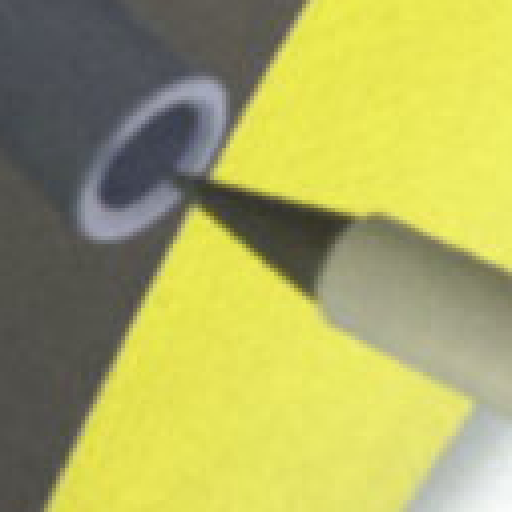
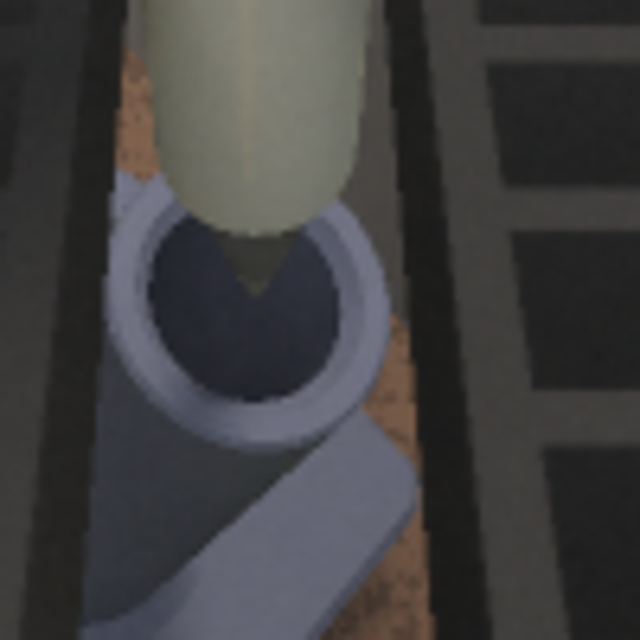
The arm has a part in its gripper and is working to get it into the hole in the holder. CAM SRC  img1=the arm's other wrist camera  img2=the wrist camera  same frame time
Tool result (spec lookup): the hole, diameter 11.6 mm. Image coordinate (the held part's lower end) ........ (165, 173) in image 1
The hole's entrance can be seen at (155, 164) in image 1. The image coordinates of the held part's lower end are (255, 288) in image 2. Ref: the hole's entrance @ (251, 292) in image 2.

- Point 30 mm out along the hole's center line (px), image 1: (413, 395)
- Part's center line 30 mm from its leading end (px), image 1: (454, 317)
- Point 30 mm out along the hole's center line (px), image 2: (458, 59)
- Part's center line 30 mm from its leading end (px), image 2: (255, 56)
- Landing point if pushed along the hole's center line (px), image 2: (247, 298)
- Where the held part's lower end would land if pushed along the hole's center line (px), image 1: (153, 162)

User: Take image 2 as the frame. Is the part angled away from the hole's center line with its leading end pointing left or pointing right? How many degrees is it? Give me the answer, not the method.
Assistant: Right, 18.6°

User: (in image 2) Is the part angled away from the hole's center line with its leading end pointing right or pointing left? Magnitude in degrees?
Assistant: Right, 18.6°

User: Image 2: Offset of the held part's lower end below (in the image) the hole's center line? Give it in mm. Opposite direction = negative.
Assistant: 0

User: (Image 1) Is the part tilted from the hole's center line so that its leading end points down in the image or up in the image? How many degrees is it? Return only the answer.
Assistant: Down, 12.1°

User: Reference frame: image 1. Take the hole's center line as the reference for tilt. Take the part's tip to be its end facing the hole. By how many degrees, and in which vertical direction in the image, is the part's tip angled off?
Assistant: 12.1° down
